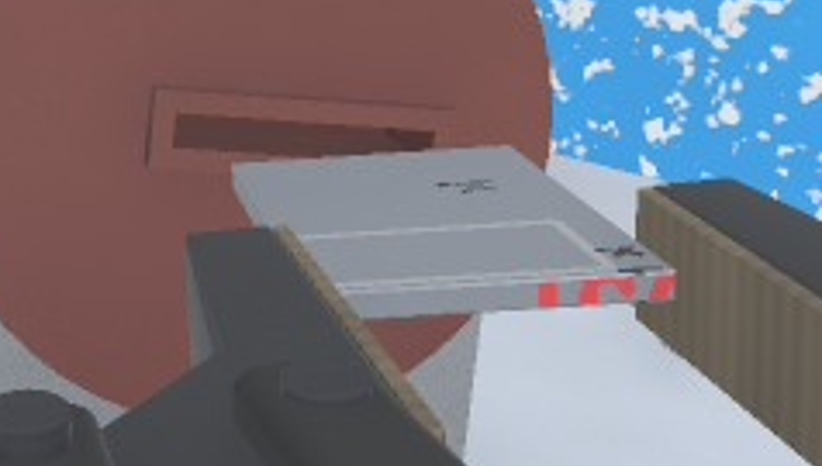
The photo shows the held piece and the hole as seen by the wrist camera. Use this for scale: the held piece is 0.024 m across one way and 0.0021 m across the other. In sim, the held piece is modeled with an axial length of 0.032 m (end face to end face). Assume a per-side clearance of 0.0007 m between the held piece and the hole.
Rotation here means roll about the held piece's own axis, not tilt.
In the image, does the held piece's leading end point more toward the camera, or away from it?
away
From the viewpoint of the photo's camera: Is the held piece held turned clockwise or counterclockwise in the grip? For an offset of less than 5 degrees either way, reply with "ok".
ok
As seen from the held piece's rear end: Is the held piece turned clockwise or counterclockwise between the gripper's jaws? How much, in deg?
1 degree clockwise
